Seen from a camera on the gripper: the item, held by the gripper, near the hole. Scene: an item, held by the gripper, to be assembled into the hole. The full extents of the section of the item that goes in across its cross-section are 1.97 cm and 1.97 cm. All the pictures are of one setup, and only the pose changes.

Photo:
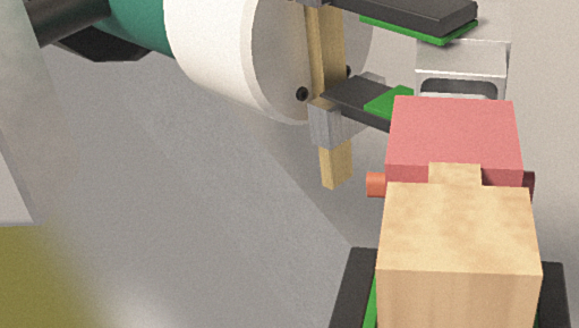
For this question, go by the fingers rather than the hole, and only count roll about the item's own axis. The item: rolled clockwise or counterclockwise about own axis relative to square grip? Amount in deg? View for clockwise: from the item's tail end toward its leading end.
0 degrees
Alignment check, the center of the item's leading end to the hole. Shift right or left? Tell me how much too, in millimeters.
Right, 1.8 mm
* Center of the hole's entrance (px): (457, 114)

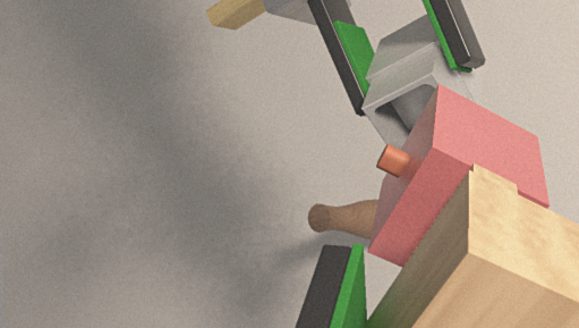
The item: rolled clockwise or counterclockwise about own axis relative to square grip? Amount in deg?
Clockwise, 26 degrees
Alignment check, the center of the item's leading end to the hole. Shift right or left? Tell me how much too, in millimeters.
Left, 11.5 mm
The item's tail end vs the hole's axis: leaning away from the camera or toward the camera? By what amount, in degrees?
Toward, 1 degree
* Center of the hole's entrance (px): (417, 124)

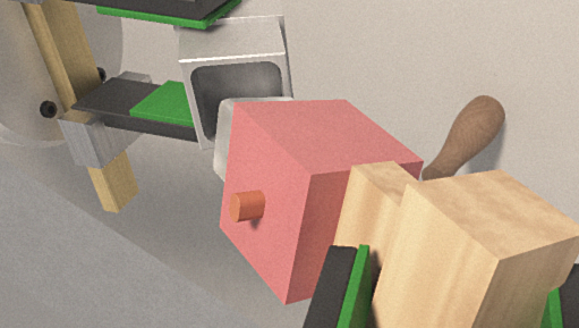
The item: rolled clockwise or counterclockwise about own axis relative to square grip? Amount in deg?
Clockwise, 19 degrees
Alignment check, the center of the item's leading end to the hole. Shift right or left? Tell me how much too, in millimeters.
Left, 0.2 mm
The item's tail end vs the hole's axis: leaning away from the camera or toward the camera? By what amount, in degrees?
Away, 1 degree
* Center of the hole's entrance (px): (241, 103)

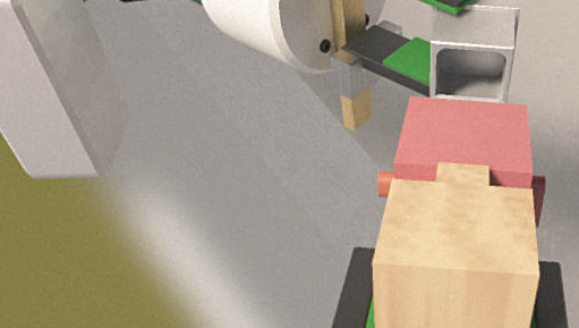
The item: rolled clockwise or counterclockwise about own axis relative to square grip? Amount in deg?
0 degrees
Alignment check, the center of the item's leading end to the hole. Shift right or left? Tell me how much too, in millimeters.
Left, 0.3 mm
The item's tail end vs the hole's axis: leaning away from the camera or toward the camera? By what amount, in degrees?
Toward, 10 degrees
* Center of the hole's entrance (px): (469, 80)

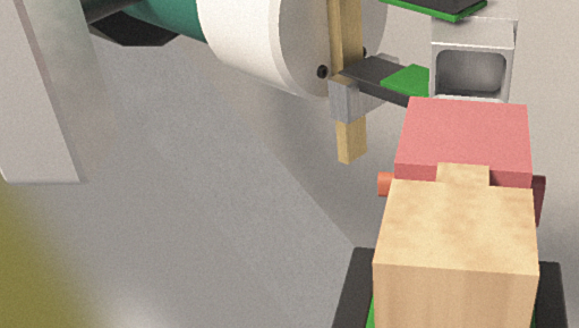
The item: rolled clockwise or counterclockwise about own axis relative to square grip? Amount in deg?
0 degrees
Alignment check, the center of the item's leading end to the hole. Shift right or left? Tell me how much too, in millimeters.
0.0 mm
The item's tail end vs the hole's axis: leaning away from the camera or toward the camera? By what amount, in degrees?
0 degrees
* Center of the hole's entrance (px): (469, 84)
